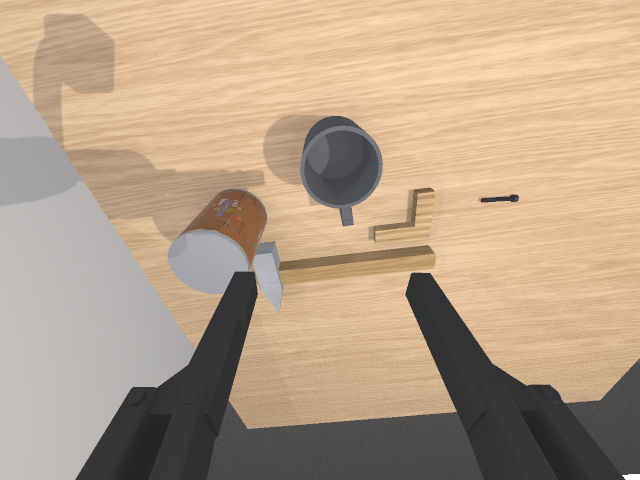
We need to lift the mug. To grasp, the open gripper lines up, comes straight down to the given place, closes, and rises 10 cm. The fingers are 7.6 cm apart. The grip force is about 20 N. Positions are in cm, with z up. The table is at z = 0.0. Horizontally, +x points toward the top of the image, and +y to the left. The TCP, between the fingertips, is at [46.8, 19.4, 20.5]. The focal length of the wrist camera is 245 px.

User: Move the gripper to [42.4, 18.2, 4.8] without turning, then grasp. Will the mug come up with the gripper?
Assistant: Yes
